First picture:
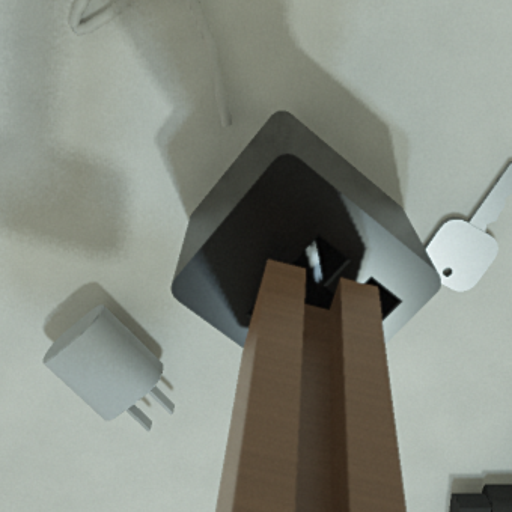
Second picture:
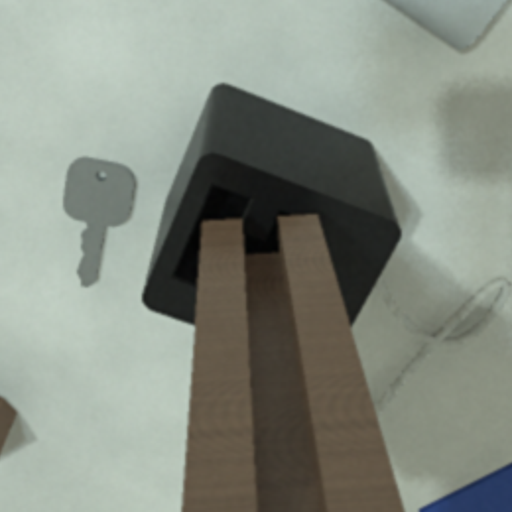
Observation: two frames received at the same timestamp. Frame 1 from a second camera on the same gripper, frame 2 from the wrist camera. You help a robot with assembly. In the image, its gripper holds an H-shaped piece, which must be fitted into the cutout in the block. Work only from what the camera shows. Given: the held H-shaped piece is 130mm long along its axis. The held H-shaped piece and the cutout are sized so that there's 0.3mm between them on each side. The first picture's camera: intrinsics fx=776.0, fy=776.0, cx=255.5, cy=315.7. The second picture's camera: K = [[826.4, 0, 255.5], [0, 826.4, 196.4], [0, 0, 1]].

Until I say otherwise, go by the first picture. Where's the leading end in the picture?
(308, 318)
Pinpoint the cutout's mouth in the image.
(323, 308)
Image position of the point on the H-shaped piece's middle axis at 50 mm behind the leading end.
(304, 423)
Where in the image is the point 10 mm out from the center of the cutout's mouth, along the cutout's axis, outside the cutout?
(326, 322)
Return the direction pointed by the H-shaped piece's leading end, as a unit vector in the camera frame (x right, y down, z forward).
[0.08, -0.50, 0.86]
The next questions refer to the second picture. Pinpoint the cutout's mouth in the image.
(244, 251)
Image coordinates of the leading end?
(262, 268)
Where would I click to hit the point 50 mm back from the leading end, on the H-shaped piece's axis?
(271, 359)
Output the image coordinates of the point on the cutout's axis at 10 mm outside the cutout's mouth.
(243, 268)
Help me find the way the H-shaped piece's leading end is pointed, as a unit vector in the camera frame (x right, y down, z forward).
[-0.03, -0.33, 0.94]
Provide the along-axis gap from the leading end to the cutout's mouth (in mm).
10 mm
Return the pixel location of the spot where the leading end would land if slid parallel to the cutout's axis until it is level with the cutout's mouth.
(262, 251)
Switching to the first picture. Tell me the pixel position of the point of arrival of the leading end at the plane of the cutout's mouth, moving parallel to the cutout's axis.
(306, 304)
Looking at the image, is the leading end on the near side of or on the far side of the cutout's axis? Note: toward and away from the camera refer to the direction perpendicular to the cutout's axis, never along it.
Near side
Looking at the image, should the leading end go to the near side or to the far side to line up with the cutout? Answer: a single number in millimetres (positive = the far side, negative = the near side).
2
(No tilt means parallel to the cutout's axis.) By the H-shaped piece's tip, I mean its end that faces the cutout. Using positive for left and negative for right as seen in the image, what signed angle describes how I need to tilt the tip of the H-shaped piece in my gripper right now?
4.7°
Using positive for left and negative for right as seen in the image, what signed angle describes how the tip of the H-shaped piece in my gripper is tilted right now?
-4.7°
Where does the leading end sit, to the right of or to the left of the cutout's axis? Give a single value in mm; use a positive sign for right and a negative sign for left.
-5
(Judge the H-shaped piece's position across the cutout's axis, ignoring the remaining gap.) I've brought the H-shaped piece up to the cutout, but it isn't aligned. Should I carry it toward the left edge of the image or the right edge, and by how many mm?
The right edge, 5 mm
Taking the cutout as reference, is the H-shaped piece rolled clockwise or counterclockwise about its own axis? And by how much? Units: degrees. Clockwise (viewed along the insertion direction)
Counterclockwise, 25.4°
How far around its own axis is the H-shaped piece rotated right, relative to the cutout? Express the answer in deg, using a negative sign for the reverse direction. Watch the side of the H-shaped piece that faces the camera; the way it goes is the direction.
-25.4
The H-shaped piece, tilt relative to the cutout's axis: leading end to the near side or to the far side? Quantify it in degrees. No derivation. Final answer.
Near side, 4.0°
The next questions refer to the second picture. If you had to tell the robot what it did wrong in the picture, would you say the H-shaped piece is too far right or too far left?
I'd say it's too far right.
